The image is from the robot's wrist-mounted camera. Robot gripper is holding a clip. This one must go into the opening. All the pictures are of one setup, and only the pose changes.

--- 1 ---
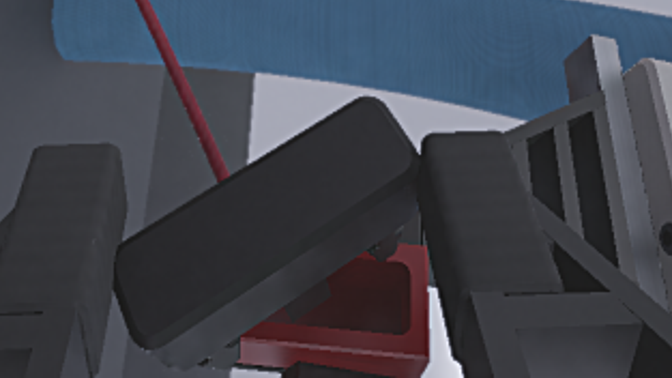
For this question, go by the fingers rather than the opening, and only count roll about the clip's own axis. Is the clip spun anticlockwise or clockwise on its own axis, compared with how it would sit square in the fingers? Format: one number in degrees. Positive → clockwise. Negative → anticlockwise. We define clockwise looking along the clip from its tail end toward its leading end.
-27
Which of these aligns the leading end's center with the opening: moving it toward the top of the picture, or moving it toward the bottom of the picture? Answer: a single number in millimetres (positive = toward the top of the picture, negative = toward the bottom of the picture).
0.0
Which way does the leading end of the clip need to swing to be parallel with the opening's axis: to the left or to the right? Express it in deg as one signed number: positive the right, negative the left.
-5

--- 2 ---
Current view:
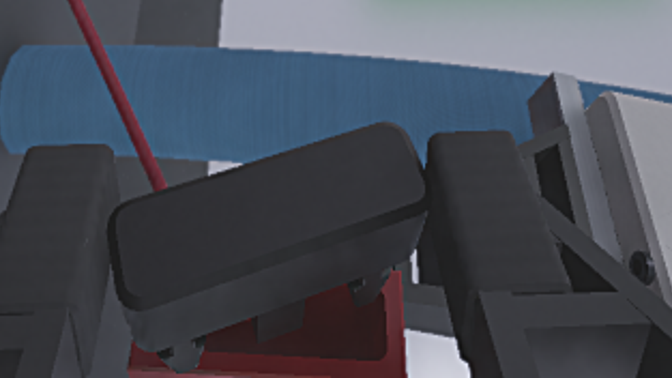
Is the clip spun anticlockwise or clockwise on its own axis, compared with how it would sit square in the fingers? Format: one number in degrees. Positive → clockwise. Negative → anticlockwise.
-16
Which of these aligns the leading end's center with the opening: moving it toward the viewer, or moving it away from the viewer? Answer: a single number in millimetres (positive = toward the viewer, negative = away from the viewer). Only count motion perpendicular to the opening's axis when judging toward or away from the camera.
0.4
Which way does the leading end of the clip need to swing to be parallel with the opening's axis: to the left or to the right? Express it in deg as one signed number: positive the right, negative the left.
1

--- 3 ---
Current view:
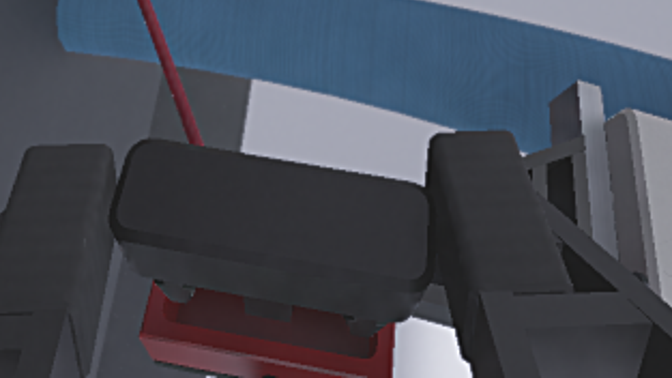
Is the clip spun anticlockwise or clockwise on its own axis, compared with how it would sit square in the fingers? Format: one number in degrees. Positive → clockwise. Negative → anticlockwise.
11
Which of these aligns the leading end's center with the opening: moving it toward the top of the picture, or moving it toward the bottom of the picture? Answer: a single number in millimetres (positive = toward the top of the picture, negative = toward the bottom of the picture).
0.2
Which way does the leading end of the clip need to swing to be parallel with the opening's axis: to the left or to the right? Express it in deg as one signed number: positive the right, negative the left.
0
